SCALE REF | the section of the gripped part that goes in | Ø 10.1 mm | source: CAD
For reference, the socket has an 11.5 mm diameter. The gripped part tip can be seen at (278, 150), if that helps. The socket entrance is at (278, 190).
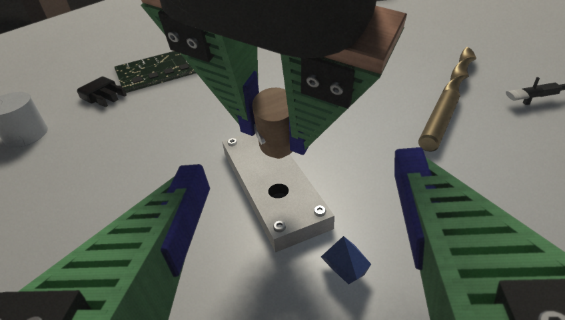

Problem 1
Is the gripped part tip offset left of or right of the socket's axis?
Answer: Right

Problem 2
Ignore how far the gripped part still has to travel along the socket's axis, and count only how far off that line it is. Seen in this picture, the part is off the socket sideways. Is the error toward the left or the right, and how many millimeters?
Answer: Toward the right, 2 mm

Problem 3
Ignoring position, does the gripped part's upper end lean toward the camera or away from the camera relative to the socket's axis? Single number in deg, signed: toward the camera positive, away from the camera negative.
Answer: 17

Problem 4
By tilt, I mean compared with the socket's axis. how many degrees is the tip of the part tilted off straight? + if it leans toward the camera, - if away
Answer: -17°

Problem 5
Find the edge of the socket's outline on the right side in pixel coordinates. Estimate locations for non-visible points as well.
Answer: (288, 189)

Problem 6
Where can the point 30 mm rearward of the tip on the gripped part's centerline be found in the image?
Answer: (274, 112)

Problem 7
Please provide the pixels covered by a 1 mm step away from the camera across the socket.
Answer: 1.3

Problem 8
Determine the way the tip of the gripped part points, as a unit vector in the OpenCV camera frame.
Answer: [0.05, 0.53, 0.85]

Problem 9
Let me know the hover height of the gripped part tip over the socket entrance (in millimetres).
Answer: 29 mm

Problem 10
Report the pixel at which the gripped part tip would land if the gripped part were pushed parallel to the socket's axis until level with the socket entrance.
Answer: (282, 191)
